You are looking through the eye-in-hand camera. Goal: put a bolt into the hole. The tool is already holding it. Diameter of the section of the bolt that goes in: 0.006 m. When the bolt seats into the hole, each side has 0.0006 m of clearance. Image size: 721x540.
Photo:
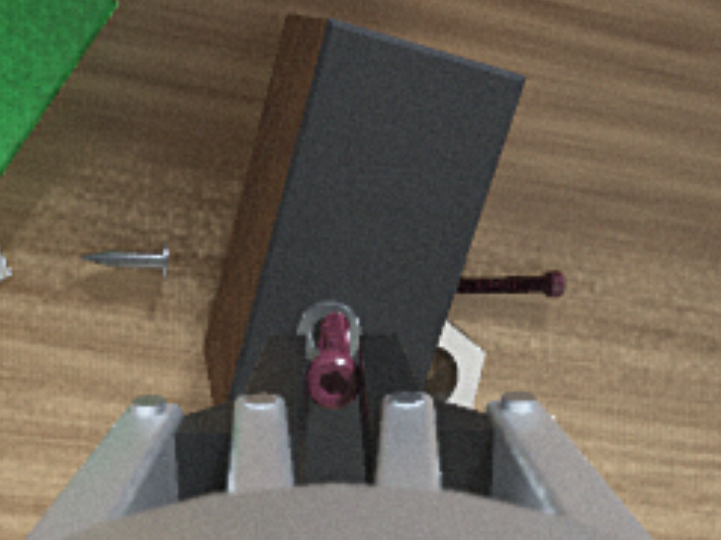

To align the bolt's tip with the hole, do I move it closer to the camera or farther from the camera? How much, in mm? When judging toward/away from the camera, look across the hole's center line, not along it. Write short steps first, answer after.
Leading end at [335, 325], hole at [328, 335]
Gap along the axis ≈ 0.2 mm
Pushed straight in, it lands at [335, 325]
Its miss has a component of 10.5 px closer to the camera
Scale that way ≈ 4.66 px/mm
Offset = 10.5 / 4.66 = 2.3 mm
So: farther, 2.3 mm
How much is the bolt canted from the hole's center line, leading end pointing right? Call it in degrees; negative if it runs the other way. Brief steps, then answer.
Leading end at [335, 325]
30 mm back along its center line: [333, 371]
If it were straight, that would be at [335, 371]
The difference has a component of 1.5 px left
At about 5.66 px/mm, that's 1.5 / 5.66 = 0.3 mm
Its rear end leans asin(0.3 / 30) = 1° that way, so its leading end points right
So: 1
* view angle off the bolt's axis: 16 degrees
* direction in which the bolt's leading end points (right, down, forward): [0.02, -0.31, 0.95]
